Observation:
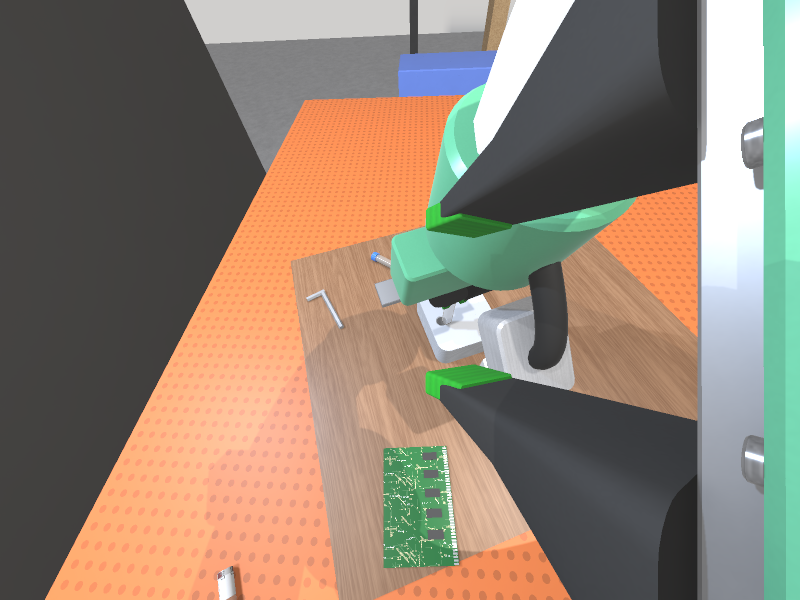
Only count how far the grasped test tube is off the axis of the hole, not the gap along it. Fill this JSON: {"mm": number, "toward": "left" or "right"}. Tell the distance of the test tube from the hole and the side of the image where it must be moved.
{"mm": 5.0, "toward": "left"}
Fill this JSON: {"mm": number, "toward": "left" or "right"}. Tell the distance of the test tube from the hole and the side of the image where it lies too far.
{"mm": 5.0, "toward": "right"}
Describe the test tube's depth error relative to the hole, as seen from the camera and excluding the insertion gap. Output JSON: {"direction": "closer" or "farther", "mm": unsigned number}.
{"direction": "closer", "mm": 3.9}
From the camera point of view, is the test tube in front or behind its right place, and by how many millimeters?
In front, 3.9 mm
